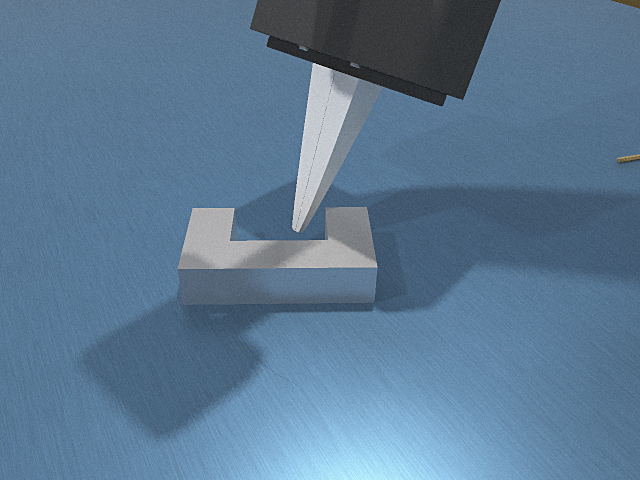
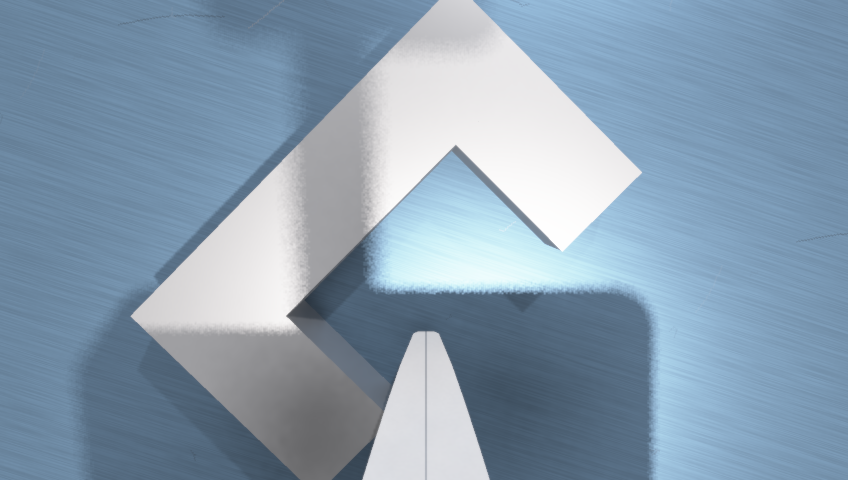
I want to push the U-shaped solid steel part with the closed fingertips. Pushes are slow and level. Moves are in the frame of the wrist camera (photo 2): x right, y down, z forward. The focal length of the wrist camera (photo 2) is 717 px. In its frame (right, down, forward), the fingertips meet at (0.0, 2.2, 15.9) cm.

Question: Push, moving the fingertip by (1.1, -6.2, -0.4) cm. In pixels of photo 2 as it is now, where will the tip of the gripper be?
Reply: (478, 55)

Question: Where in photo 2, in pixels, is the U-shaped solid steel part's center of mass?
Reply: (371, 225)

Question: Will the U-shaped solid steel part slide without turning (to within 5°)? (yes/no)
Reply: no

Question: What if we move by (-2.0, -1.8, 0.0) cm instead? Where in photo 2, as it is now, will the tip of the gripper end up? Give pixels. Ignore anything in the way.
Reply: (338, 256)
